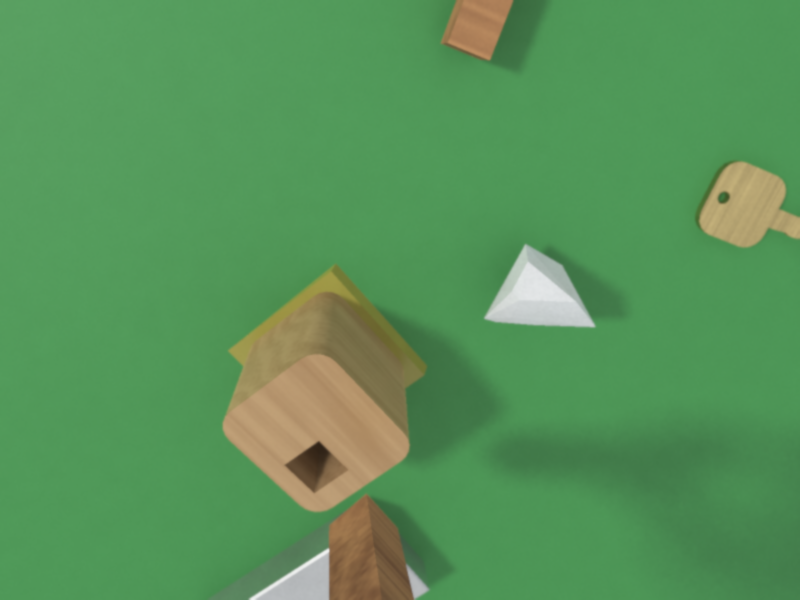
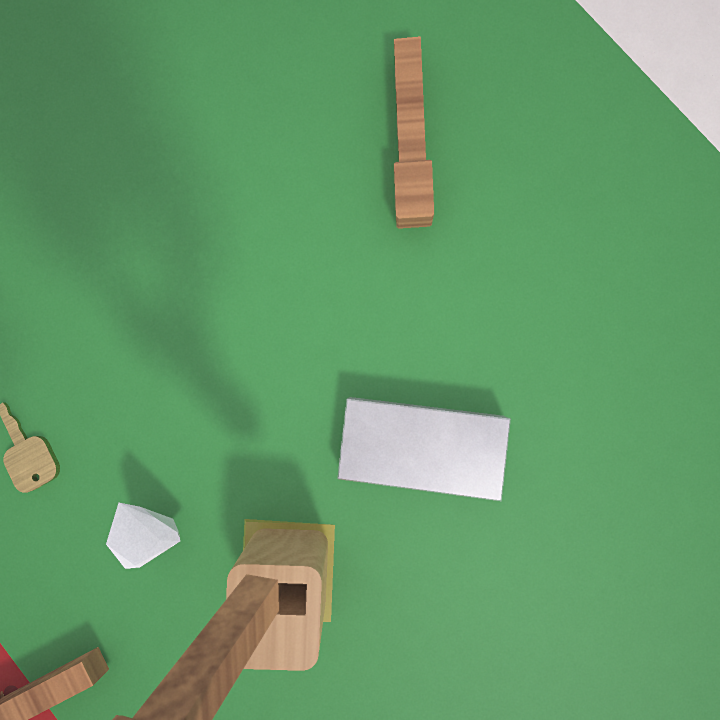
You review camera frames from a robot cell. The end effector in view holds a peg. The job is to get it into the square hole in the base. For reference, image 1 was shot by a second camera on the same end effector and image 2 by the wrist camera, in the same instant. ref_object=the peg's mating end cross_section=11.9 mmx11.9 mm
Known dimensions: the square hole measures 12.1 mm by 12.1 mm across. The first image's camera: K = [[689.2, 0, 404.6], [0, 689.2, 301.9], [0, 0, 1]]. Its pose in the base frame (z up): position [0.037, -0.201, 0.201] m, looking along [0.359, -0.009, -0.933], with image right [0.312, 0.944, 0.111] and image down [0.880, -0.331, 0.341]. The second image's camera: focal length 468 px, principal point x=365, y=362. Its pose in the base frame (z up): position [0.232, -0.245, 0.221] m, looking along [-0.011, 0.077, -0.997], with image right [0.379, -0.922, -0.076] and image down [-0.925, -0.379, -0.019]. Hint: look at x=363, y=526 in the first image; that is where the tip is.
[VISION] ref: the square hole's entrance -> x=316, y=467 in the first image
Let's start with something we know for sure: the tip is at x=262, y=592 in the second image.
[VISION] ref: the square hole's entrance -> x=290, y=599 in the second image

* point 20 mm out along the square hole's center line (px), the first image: x=309, y=518
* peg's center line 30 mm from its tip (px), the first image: x=370, y=587
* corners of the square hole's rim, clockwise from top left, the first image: x=284, y=465, x=318, y=440, x=348, y=470, x=314, y=493
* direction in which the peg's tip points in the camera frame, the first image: [-0.11, -0.08, 0.99]
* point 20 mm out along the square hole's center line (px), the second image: x=282, y=627
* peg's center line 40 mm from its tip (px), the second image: x=194, y=690
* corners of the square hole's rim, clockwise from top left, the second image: x=275, y=582, x=307, y=583, x=305, y=615, x=274, y=614
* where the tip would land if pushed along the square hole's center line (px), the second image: x=272, y=569
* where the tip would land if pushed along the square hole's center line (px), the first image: x=364, y=479

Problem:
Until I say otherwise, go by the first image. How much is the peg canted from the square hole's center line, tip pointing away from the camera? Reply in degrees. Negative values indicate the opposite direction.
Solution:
18.7

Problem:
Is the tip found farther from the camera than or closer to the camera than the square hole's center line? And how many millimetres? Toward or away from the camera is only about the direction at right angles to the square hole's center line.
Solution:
farther, 3 mm

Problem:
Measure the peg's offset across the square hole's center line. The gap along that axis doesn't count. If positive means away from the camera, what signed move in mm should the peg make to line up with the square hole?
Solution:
-3 mm

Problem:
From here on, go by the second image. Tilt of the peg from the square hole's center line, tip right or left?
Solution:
right

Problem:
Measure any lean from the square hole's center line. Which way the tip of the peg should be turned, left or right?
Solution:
It should be turned to the left.
